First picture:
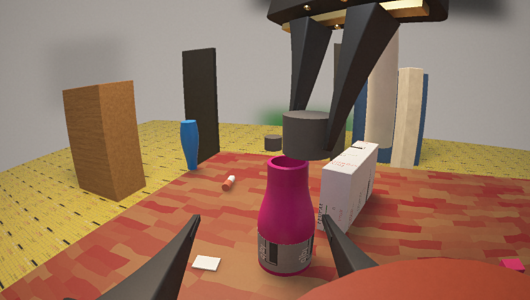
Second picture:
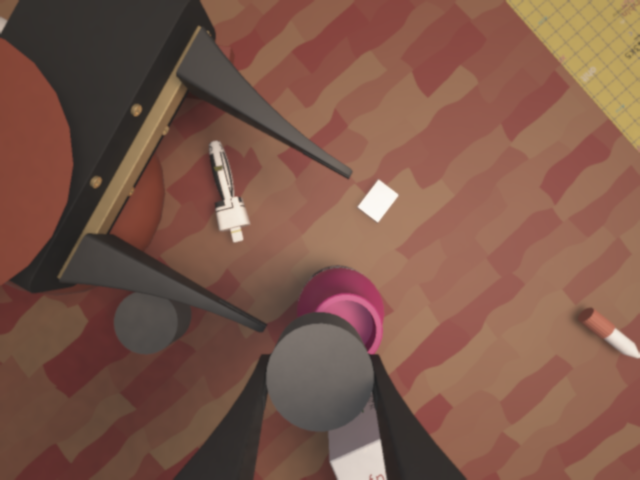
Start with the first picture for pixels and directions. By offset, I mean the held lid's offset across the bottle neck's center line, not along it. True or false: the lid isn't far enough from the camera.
True
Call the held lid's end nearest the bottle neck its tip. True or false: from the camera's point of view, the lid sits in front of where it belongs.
True
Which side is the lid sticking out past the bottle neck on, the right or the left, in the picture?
right
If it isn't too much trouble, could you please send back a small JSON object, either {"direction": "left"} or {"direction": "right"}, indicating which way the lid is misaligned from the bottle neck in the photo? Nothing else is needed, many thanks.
{"direction": "right"}
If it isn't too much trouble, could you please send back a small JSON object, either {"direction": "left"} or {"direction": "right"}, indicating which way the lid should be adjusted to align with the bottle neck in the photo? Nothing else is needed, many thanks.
{"direction": "left"}
